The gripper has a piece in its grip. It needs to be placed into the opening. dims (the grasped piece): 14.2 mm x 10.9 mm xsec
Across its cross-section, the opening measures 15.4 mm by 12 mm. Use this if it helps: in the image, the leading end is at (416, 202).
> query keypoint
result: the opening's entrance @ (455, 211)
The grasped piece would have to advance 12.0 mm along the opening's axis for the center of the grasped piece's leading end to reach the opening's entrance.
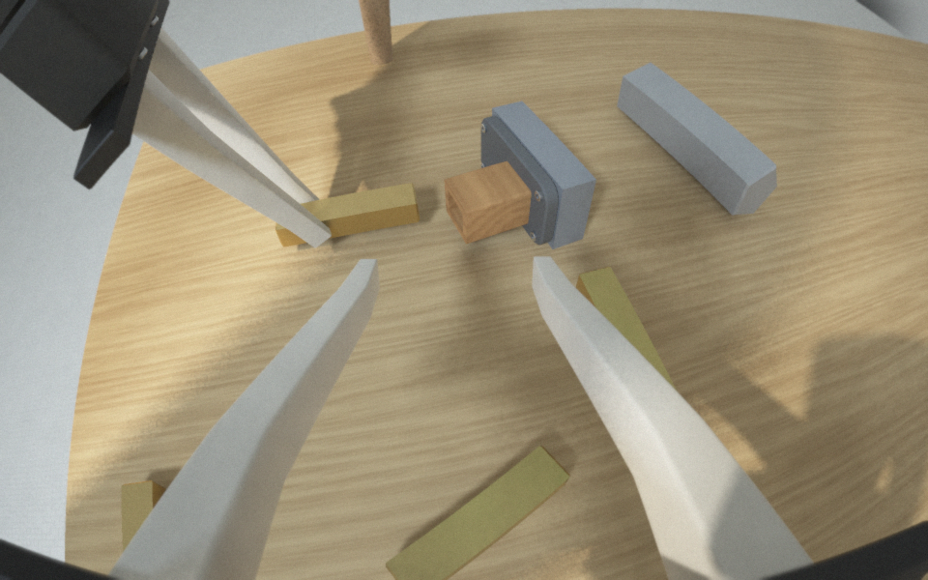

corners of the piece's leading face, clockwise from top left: (414, 185), (417, 203), (419, 219), (416, 200)
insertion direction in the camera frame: [0.92, -0.33, 0.22]
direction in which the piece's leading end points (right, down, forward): [0.98, -0.17, 0.08]
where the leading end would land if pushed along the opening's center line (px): (442, 193)
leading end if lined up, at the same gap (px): (428, 220)
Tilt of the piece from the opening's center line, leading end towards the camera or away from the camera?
towards
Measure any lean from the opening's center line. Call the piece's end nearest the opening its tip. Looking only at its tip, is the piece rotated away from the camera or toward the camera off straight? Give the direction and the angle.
Toward the camera, 10°
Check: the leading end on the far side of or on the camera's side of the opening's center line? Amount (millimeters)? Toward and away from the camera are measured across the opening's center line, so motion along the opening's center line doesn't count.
far side, 12.1 mm
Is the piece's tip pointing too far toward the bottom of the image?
Yes
